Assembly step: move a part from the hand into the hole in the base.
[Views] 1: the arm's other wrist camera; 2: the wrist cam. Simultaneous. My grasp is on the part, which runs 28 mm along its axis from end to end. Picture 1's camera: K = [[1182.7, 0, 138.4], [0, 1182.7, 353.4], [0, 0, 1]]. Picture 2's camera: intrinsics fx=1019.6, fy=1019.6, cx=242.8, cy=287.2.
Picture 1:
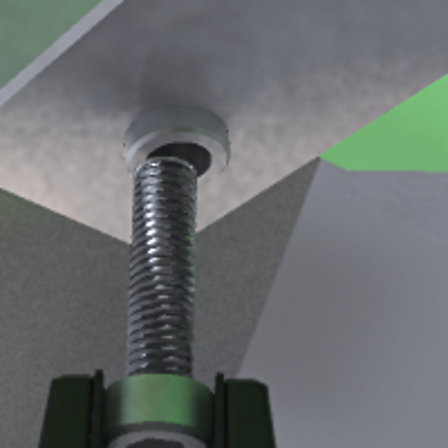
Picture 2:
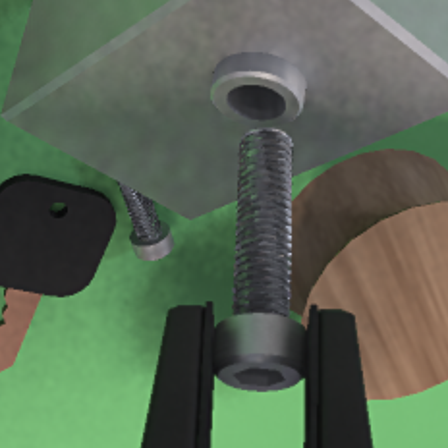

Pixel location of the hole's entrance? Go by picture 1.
(178,162)
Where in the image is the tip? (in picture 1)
(165,173)
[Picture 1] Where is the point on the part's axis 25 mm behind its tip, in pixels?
(158,421)
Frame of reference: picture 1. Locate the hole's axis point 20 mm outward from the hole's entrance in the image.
(197,346)
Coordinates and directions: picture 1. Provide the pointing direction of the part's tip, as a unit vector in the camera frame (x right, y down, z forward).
[0.03, -0.90, 0.44]
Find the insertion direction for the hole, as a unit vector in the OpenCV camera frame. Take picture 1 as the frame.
[-0.07, -0.89, 0.46]
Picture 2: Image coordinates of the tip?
(266,142)
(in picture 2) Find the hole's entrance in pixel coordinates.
(256,102)
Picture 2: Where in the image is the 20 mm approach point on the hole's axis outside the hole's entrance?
(229,267)
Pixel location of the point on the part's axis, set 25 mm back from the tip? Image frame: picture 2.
(260,353)
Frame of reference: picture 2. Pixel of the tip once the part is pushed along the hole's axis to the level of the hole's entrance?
(269,118)
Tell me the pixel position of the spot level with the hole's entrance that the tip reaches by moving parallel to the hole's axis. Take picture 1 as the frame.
(162,146)
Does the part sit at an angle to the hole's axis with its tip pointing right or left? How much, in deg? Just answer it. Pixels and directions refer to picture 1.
right, 6 degrees
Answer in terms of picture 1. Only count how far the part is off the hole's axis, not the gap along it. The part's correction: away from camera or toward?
Away from the camera.
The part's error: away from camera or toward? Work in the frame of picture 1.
Toward the camera.
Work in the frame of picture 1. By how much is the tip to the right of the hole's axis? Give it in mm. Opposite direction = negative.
-1.3
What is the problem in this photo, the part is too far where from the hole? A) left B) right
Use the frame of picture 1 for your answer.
A
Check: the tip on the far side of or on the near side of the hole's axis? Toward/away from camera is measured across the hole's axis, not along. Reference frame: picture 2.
far side
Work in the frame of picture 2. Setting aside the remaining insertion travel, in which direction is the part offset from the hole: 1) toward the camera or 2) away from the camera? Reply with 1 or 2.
2
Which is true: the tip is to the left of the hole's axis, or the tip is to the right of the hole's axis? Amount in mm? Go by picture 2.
right, 1.7 mm
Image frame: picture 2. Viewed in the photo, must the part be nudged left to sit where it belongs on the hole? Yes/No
Yes
